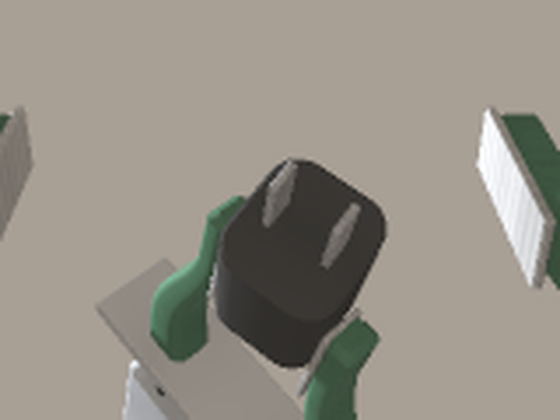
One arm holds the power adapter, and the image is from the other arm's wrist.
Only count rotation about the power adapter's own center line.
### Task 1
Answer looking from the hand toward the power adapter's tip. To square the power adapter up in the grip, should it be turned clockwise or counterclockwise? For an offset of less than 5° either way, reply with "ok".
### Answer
counterclockwise
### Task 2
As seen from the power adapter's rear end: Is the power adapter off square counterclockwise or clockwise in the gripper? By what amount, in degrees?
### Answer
clockwise, 12°
